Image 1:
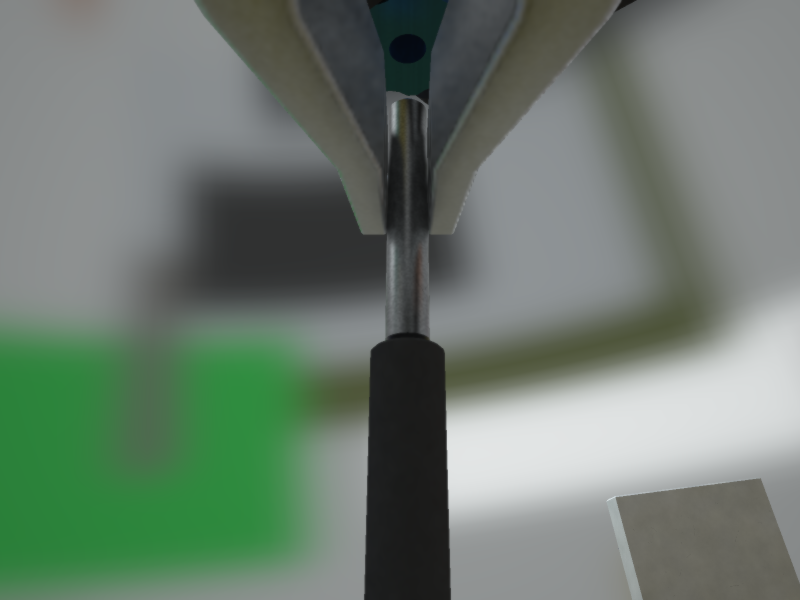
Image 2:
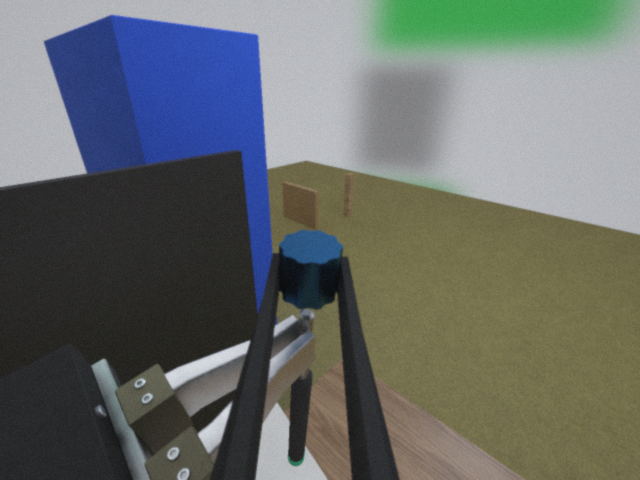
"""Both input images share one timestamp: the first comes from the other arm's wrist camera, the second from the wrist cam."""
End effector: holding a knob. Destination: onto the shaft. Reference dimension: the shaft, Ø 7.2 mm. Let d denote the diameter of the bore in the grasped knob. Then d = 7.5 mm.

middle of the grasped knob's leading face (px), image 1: (407, 49)
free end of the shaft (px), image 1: (407, 105)
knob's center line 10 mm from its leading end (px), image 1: (405, 14)
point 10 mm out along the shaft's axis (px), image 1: (407, 66)
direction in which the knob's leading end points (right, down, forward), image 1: [0.04, 0.90, -0.42]
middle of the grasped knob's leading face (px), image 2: (308, 289)
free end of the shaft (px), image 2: (306, 312)
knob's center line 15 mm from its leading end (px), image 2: (310, 261)
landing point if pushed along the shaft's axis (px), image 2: (306, 312)
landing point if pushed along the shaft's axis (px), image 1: (407, 105)
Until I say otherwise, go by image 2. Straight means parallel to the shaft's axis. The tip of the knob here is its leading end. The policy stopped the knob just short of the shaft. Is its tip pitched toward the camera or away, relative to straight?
Its tip is pitched toward the camera.
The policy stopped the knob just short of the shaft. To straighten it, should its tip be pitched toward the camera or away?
Its tip should be pitched away from the camera.
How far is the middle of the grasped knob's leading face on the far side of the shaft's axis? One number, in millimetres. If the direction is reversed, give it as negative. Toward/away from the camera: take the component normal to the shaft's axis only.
0.0
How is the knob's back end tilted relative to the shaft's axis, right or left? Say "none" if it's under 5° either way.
none
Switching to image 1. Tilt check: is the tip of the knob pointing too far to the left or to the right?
right
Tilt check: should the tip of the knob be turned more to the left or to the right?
left
